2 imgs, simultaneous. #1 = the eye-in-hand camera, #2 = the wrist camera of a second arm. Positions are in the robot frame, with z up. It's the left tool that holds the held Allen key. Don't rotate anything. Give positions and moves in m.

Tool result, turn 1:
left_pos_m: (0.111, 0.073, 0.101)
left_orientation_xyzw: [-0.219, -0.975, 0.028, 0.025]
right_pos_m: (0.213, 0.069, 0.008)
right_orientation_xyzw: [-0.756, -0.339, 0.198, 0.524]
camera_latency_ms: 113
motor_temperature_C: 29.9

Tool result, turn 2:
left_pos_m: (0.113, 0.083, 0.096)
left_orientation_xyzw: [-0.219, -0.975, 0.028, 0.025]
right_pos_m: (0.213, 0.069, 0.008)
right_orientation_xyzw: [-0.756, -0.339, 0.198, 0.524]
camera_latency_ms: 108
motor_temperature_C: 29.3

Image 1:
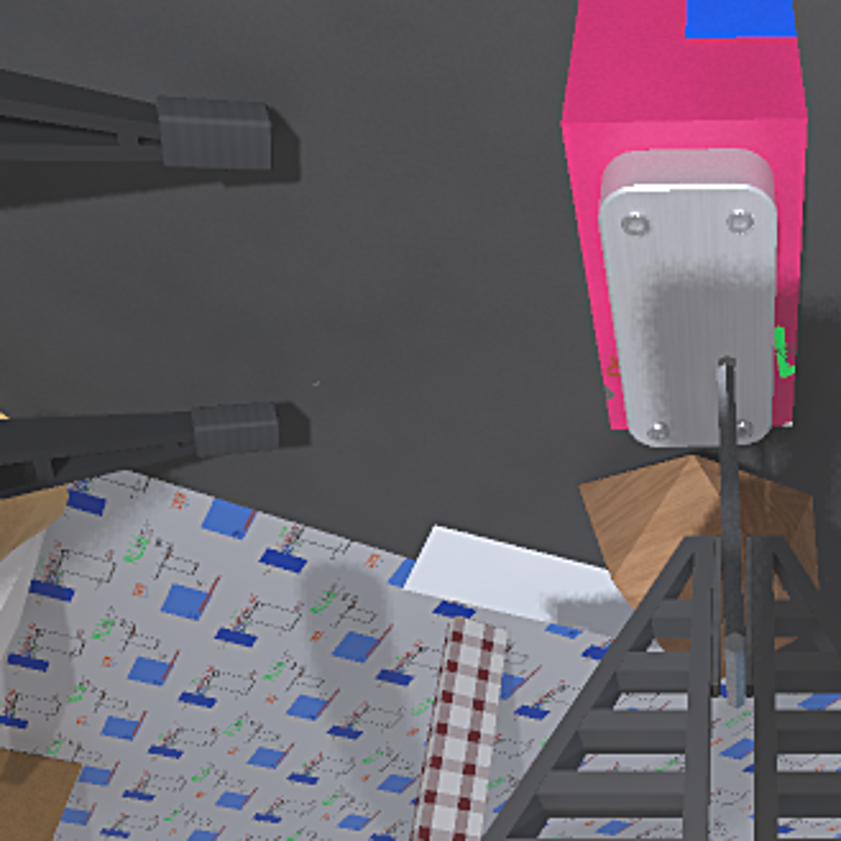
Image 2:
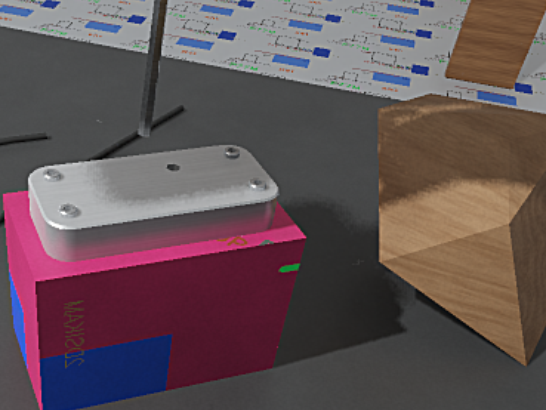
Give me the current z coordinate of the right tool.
0.008
